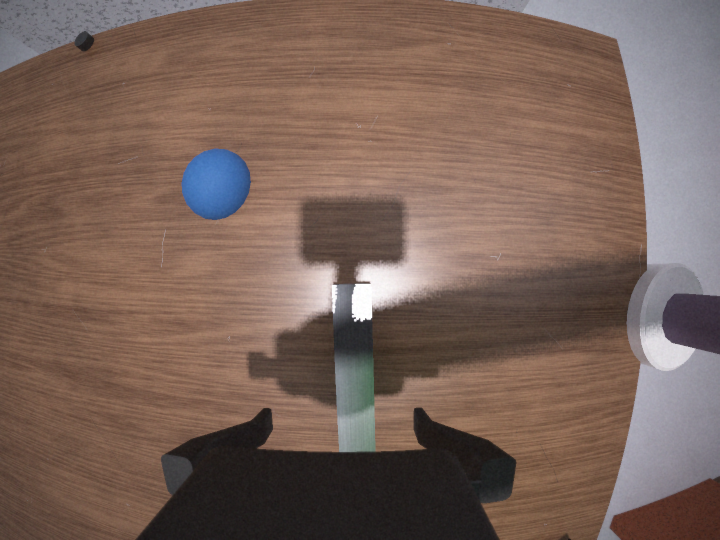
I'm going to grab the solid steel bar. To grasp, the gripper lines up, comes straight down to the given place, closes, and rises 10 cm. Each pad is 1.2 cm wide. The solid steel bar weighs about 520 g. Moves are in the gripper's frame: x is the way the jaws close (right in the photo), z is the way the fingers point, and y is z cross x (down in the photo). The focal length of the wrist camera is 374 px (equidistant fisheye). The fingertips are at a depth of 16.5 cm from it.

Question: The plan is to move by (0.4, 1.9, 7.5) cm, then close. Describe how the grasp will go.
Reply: It's held firmly, and lifts cleanly.
